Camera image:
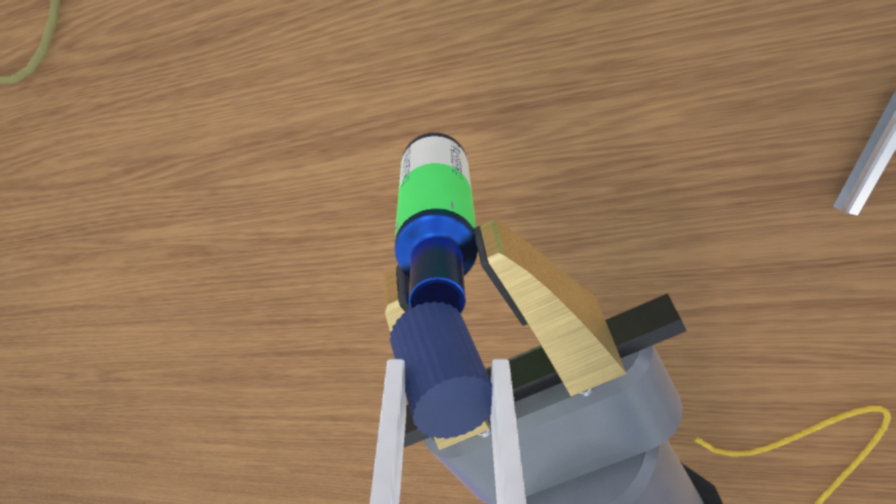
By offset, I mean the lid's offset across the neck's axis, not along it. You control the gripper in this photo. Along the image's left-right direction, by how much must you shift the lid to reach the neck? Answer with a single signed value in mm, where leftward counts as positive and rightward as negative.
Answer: -2.5 mm
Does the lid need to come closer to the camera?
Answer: Yes.
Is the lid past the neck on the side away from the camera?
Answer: Yes
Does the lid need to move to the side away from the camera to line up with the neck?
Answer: No
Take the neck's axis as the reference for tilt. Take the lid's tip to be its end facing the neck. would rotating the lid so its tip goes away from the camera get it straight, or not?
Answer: yes
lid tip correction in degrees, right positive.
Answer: 14
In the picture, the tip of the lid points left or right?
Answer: left
